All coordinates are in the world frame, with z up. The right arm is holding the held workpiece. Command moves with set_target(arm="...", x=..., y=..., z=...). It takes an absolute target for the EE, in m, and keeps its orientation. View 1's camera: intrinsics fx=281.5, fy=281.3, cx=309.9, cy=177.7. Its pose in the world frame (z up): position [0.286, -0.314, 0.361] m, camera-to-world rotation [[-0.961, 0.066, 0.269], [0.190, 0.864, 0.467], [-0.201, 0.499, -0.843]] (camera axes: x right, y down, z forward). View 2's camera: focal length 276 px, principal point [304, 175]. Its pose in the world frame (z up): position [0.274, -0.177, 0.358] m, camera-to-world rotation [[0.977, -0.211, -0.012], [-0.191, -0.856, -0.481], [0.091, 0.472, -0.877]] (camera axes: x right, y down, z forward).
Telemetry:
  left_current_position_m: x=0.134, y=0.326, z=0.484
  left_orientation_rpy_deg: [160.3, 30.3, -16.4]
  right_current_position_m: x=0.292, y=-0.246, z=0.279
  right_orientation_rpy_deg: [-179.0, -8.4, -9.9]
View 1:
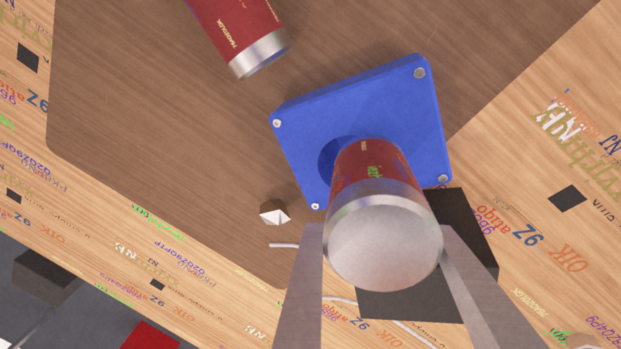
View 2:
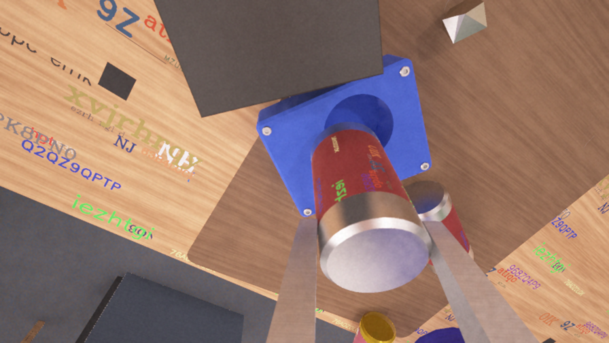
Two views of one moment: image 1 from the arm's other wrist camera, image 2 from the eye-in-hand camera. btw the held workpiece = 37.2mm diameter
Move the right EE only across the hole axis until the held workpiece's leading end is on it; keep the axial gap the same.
set_target(arm="right", x=0.304, y=-0.240, z=0.279)
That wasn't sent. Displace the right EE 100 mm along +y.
set_target(arm="right", x=0.292, y=-0.146, z=0.279)
